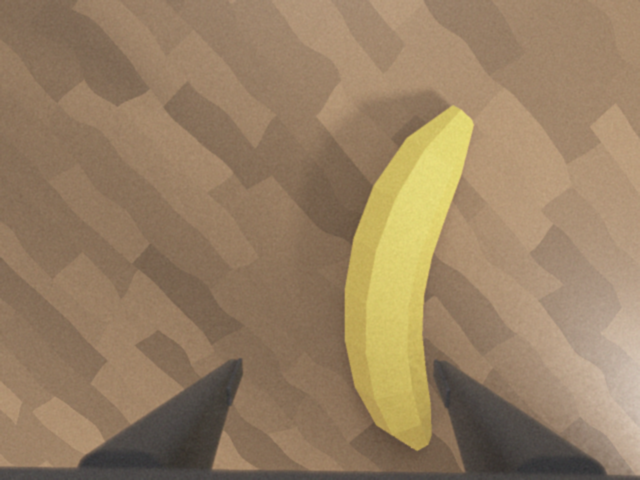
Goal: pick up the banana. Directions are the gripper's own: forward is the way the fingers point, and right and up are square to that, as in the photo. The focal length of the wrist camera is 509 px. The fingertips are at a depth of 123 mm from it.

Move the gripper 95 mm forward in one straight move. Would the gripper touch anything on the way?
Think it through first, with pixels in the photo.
Path of the gripper's tip: [337, 367] to [337, 261]
Height above the table: 79 mm to -17 mm
After 54 mm, a finger hits the banana at [406, 299].
Answer: Yes

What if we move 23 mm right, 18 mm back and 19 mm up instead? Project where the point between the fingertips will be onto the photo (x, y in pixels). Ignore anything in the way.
[456, 321]

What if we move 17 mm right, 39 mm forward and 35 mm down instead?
[389, 408]

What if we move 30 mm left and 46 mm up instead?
[203, 175]

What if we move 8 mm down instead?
[337, 396]
